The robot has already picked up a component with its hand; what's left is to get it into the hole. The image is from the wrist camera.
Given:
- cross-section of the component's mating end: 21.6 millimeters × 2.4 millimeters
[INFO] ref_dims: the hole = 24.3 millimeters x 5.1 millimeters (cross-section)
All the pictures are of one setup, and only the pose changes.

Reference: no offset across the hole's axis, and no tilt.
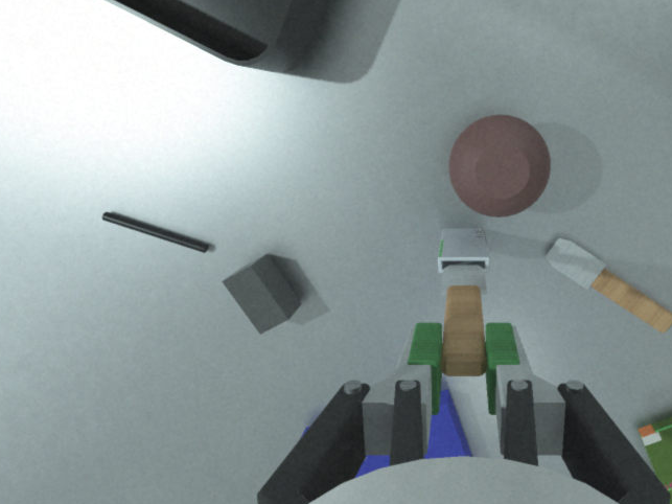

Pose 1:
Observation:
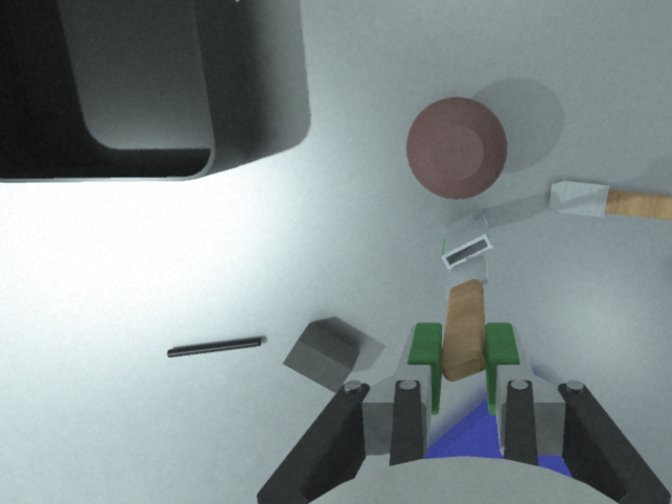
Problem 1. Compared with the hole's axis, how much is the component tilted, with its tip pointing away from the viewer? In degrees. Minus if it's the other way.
-1
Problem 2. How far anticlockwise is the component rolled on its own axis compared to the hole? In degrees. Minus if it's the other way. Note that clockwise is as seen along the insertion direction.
-4
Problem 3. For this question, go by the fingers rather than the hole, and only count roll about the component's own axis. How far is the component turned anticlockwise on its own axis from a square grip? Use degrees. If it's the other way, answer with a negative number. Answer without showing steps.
24
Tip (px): [467, 261]

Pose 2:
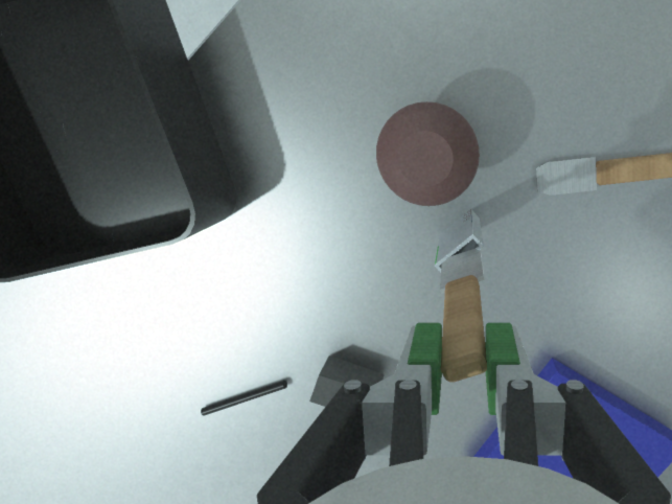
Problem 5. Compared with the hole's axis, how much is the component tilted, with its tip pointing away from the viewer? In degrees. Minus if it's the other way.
-4
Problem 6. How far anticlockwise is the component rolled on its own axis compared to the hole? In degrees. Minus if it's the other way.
-20
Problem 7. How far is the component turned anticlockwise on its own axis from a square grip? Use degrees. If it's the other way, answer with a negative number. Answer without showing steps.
20
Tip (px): [461, 253]

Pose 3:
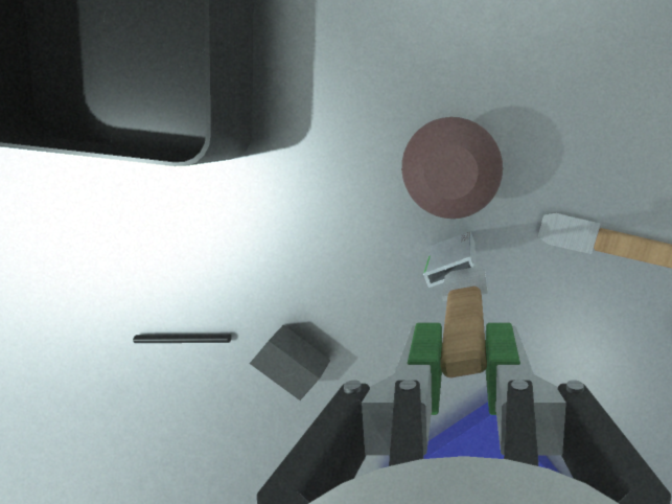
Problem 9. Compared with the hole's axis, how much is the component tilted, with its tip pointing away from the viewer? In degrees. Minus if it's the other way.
-1
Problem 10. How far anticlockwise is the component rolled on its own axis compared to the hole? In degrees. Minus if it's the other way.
-10
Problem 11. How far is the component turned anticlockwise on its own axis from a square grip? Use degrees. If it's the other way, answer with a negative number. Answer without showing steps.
11
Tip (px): [465, 269]

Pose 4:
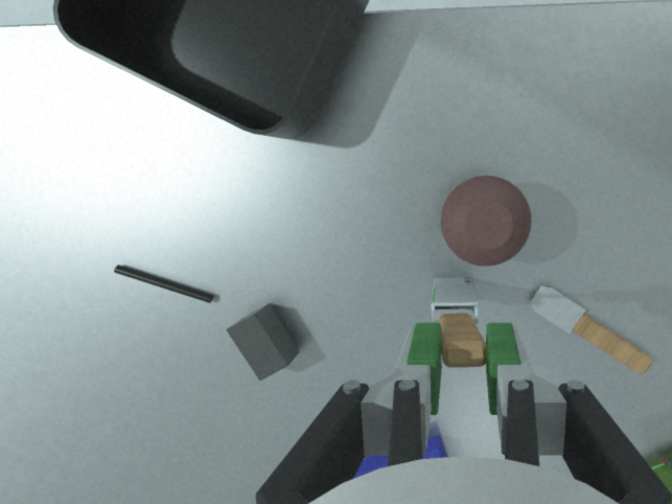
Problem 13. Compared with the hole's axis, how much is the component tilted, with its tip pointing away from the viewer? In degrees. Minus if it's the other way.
9
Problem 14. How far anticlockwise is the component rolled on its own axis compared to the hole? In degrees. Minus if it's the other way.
0
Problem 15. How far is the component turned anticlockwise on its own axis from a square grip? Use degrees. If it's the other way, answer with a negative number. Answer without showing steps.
1
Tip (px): [451, 310]
